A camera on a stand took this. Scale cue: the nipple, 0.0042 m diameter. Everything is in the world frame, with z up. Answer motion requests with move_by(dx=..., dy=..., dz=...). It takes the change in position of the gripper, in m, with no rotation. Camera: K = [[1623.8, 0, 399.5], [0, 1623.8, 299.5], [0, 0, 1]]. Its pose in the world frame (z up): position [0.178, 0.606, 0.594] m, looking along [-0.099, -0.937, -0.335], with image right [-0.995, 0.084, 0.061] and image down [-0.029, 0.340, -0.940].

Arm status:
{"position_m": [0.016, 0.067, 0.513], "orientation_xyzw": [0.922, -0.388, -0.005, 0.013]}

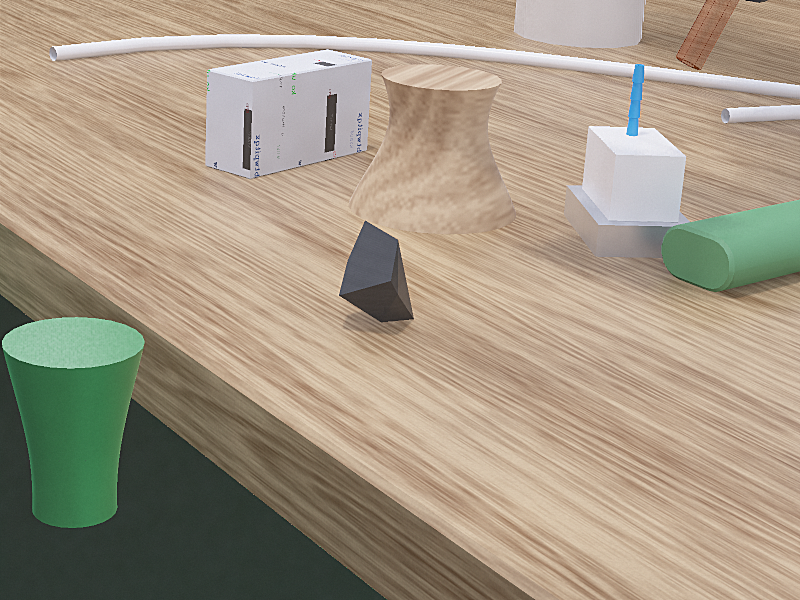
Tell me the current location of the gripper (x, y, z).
[0.016, 0.067, 0.513]
